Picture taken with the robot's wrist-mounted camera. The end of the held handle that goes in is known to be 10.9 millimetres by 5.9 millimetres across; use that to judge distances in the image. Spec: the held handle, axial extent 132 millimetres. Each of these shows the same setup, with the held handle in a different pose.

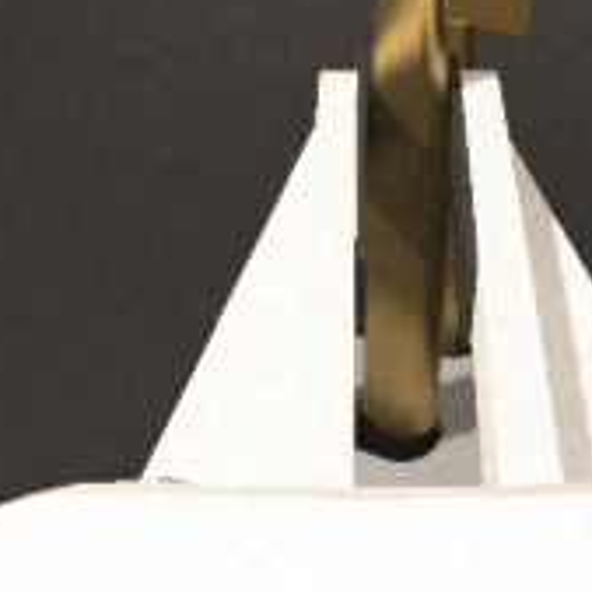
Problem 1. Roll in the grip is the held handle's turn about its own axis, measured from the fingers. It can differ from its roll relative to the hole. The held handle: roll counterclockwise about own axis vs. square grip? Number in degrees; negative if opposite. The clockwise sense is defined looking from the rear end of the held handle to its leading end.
-24
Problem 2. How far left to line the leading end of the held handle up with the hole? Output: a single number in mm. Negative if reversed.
2
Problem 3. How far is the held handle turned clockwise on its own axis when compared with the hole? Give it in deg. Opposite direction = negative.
0

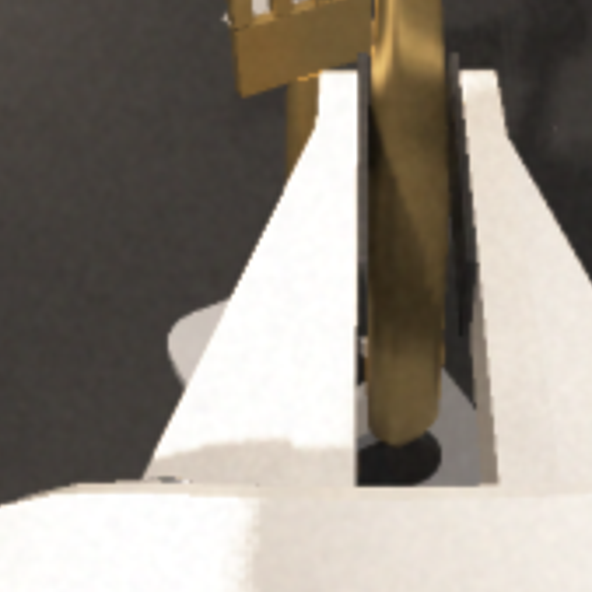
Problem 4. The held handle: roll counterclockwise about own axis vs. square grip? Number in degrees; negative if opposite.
29
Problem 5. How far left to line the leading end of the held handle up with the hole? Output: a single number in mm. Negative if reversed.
2
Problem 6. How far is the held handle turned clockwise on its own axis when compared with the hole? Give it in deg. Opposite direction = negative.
0
